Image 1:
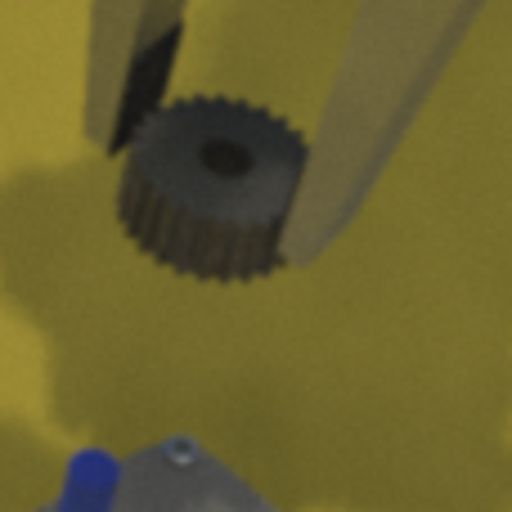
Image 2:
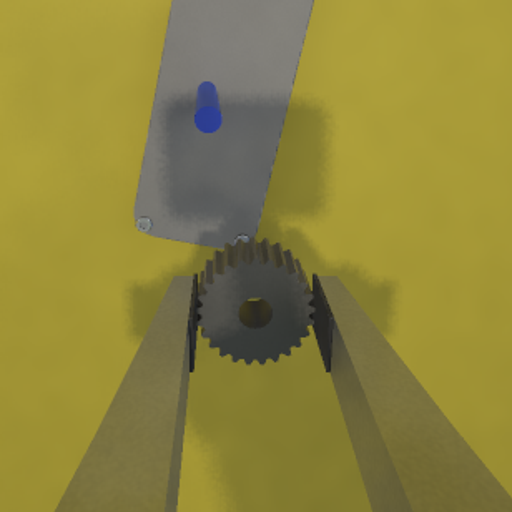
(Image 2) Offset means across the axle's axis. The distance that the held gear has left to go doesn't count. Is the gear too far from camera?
Yes
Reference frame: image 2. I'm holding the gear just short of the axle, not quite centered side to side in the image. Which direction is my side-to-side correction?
Leftward.
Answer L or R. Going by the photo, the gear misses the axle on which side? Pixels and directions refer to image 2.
R
